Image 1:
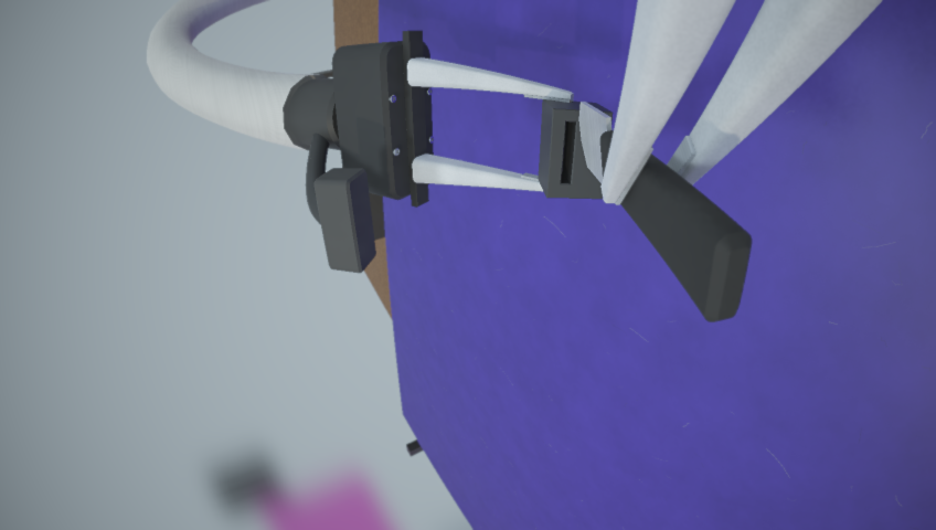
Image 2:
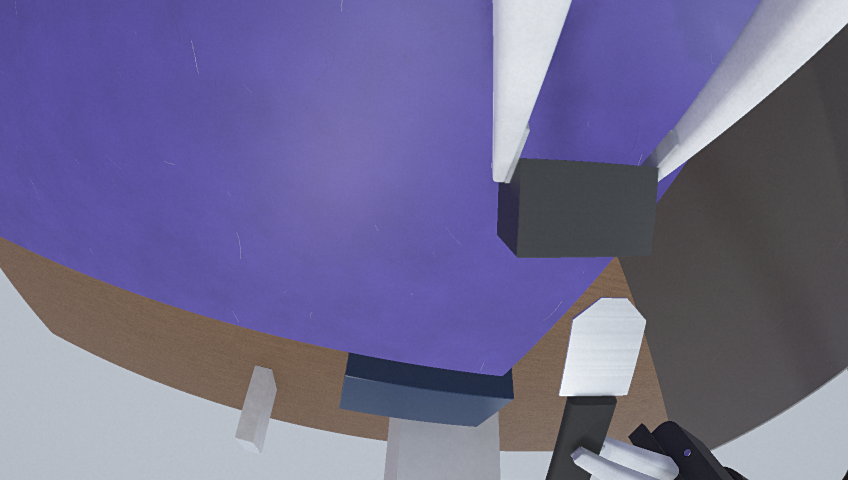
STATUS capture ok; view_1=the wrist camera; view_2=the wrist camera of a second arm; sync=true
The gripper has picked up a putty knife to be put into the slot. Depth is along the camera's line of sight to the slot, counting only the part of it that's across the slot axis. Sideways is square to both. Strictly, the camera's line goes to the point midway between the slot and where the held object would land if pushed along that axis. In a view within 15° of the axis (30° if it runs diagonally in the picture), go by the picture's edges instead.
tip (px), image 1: (581, 130)
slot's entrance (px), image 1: (568, 153)
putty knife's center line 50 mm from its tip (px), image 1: (622, 167)
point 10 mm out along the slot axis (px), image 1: (573, 159)
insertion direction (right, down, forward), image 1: [0.00, -0.52, 0.85]
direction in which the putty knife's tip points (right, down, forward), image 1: [0.00, -0.52, 0.85]
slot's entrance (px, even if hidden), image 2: (579, 249)
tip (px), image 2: (614, 297)
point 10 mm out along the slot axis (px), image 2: (576, 280)
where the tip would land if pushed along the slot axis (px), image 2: (621, 249)
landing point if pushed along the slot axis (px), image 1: (571, 121)
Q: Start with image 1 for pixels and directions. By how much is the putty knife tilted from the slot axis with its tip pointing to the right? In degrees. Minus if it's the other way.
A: 0
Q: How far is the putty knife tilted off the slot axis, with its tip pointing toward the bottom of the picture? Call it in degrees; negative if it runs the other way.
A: 0
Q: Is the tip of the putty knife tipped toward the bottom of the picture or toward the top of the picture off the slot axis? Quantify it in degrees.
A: 0°
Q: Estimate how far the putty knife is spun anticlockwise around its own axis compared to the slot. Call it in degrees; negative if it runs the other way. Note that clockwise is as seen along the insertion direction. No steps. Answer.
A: +11
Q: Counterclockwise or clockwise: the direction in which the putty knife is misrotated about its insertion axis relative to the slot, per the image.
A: counterclockwise
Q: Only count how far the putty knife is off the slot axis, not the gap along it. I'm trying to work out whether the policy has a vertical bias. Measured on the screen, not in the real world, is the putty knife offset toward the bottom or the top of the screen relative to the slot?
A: Top
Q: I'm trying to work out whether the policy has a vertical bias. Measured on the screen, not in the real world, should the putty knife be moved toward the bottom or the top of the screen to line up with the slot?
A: Bottom
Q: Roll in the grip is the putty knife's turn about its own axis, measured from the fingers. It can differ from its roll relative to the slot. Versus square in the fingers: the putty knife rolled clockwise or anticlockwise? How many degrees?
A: anticlockwise, 11°
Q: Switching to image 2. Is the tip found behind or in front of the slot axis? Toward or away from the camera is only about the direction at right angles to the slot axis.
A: behind
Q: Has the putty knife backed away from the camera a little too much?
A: Yes
